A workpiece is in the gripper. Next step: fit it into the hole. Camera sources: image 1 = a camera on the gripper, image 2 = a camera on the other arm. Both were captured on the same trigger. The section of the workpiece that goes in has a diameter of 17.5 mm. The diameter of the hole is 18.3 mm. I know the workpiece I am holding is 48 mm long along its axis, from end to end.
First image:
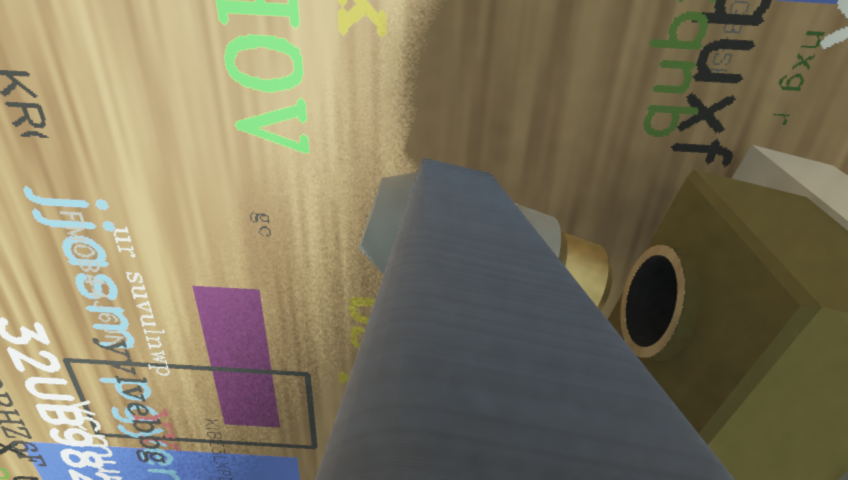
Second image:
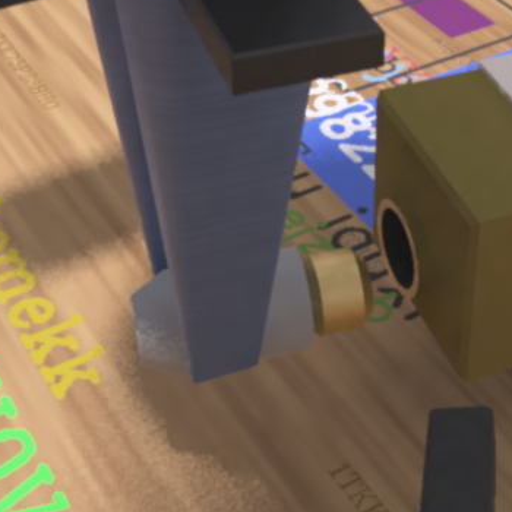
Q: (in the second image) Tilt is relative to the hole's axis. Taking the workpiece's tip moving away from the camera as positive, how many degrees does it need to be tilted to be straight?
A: 5°
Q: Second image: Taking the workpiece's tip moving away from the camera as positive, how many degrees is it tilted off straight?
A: -5°
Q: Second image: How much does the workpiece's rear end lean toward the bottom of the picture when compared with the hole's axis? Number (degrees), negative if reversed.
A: -5
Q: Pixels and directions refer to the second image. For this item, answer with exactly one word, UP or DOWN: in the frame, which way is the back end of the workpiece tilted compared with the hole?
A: UP
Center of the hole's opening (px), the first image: (649, 300)
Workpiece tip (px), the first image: (595, 289)
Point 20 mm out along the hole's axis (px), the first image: (552, 279)
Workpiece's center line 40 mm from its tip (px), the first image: (411, 226)
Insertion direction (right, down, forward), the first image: [0.97, 0.21, 0.10]
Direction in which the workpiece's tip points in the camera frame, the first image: [0.94, 0.31, 0.15]
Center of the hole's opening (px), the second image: (397, 248)
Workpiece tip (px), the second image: (366, 285)
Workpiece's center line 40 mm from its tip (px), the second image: (177, 322)
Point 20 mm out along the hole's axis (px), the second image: (310, 272)
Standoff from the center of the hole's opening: 8.6 mm
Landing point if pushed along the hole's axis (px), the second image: (402, 275)
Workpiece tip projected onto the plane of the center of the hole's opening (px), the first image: (634, 297)
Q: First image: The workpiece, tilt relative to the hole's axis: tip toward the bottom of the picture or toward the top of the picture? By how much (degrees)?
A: Down, 6°
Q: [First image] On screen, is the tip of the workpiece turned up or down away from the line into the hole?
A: down
